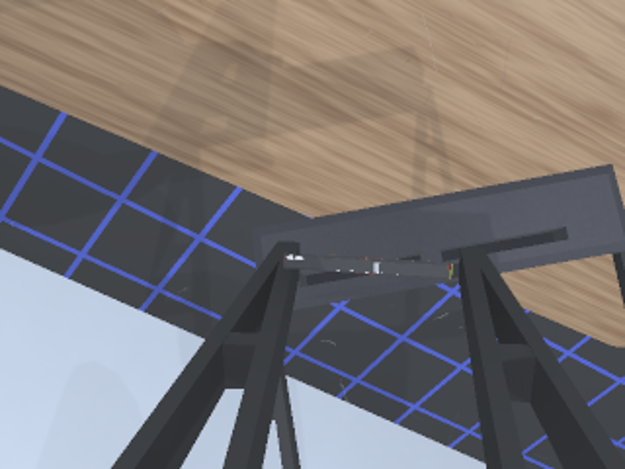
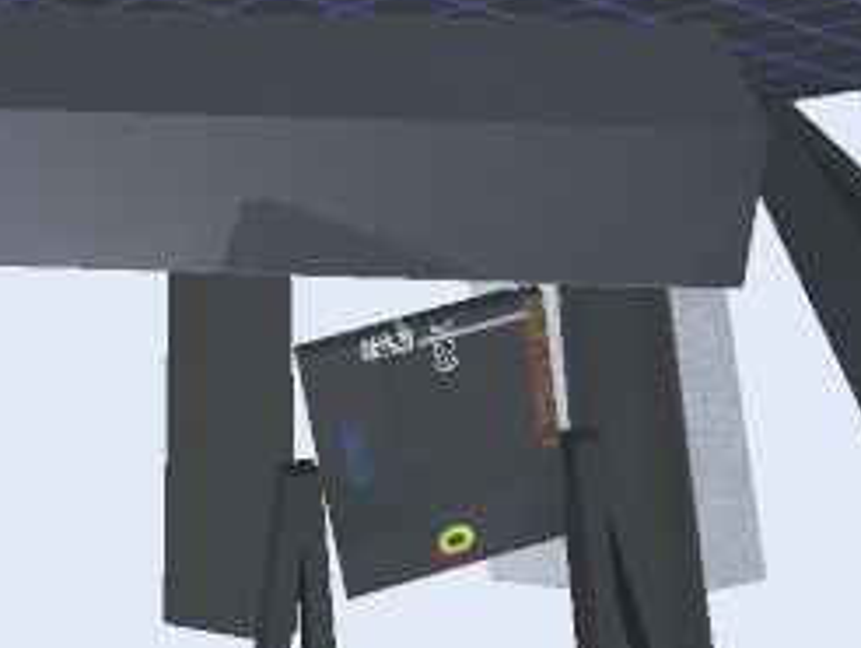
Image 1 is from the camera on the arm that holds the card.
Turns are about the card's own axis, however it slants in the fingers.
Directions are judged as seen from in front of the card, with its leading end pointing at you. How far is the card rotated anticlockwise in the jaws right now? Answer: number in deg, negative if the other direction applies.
1.5
